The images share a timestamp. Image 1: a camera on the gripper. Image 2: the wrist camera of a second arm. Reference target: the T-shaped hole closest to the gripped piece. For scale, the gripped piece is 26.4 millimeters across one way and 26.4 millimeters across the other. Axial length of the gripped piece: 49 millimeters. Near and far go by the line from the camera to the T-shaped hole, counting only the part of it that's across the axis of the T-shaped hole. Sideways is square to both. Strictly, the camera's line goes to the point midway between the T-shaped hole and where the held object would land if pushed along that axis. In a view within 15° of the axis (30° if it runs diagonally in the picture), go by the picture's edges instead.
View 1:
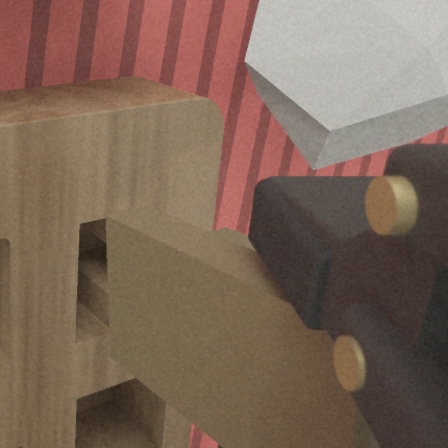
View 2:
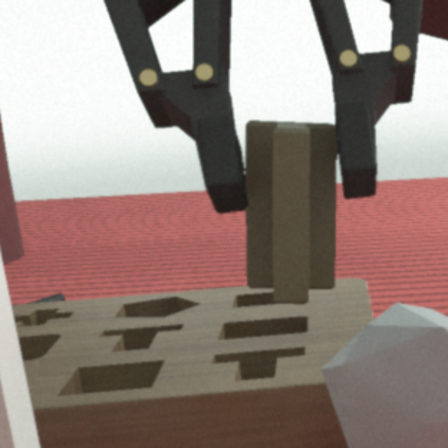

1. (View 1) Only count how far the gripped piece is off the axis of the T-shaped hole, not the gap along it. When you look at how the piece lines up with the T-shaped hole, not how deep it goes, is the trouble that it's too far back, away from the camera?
No
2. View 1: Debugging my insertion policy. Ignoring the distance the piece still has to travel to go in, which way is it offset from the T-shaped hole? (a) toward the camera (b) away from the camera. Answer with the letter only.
a
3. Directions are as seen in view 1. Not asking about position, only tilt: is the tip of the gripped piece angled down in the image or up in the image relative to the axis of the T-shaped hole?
down
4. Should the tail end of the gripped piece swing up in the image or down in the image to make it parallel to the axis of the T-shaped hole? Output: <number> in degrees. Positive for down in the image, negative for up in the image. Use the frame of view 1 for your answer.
5
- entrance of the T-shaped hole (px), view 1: (132, 270)
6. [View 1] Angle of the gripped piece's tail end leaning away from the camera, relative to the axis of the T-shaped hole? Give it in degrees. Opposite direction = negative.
-4
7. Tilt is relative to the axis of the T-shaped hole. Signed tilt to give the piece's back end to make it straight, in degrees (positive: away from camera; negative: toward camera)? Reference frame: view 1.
+4°
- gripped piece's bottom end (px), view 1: (165, 267)
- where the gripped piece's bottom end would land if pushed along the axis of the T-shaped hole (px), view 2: (297, 353)
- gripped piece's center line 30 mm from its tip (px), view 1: (302, 339)
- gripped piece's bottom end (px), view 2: (291, 294)
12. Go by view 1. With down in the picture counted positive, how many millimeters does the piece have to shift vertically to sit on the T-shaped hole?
4.3 mm
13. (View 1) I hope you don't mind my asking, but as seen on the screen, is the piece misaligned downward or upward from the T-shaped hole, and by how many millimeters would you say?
Upward, 4.3 mm
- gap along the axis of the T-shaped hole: 18.5 mm
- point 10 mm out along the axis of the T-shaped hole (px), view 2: (253, 331)
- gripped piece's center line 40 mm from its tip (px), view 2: (291, 157)
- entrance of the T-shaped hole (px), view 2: (257, 364)
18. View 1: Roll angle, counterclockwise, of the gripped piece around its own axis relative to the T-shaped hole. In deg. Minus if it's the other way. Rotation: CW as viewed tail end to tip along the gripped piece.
1
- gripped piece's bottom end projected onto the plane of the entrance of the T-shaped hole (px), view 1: (107, 227)
